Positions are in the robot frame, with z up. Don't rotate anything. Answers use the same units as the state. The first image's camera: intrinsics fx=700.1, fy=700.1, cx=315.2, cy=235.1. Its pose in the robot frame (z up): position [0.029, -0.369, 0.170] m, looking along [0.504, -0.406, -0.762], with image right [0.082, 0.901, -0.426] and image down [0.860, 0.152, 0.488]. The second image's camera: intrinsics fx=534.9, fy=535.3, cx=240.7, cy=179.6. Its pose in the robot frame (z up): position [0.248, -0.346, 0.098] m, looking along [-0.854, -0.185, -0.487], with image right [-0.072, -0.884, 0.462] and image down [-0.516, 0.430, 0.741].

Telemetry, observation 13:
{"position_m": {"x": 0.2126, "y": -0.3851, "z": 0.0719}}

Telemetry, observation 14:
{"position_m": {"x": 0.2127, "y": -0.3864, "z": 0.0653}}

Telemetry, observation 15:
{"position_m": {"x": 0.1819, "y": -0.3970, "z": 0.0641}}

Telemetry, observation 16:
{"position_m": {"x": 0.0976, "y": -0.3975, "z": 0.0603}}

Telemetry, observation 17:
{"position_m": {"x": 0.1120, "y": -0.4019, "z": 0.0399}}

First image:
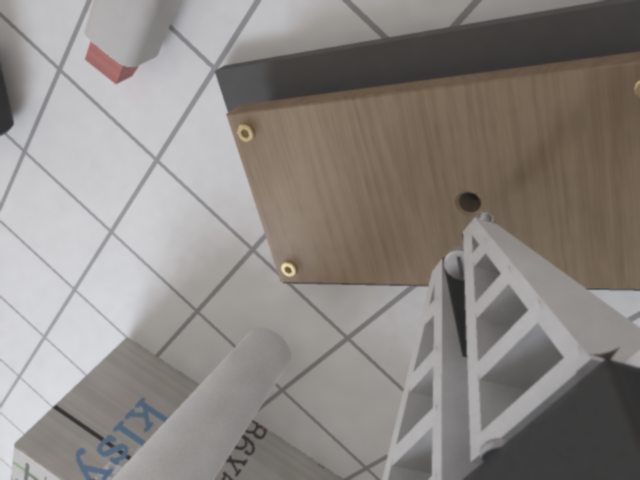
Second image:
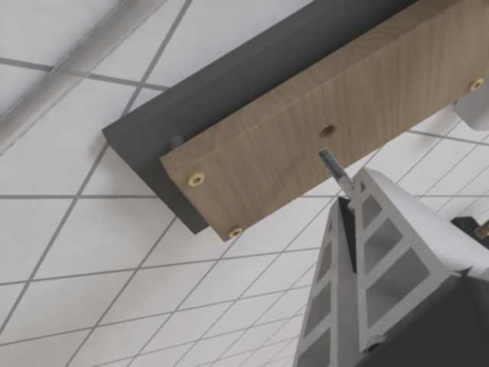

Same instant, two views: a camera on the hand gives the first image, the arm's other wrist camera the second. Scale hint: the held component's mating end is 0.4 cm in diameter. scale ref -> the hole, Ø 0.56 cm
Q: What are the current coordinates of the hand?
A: {"x": 0.1120, "y": -0.4019, "z": 0.0399}
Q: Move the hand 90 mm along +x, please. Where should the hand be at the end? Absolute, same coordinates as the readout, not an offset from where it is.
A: {"x": 0.2020, "y": -0.4019, "z": 0.0399}
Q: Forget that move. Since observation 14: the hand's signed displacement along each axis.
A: {"x": -0.1007, "y": -0.0155, "z": -0.0254}
